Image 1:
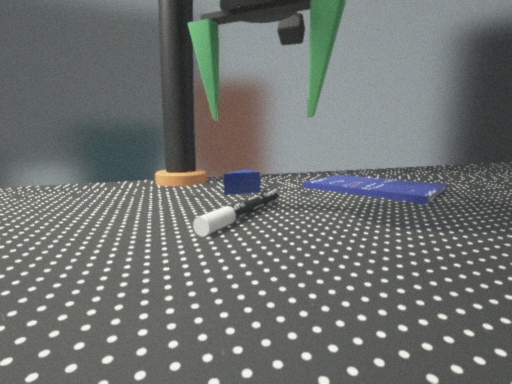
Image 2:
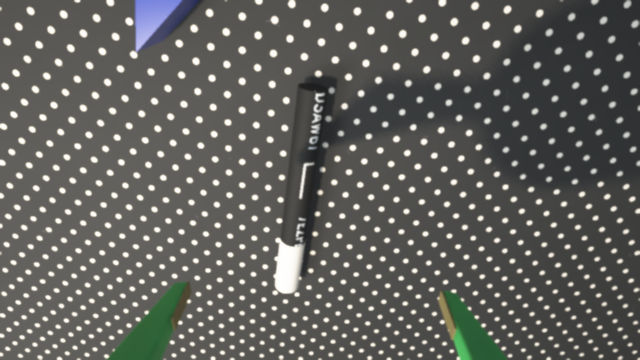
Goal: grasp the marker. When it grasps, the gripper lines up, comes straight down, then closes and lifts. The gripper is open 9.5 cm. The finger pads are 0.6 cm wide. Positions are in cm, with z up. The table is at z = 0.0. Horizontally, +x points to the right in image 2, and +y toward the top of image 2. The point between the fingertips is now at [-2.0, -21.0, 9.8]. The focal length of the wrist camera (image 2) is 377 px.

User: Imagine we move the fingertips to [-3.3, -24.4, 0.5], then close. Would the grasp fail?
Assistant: No

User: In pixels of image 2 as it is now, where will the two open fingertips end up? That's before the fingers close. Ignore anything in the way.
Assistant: [224, 220] and [373, 225]

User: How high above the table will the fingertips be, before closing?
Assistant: 0.5 cm

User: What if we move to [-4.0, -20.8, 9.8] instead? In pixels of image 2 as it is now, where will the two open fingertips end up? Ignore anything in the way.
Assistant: [138, 282] and [388, 290]

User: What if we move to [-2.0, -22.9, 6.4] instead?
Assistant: [219, 264] and [415, 271]

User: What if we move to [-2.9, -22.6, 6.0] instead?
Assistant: [202, 254] and [396, 260]
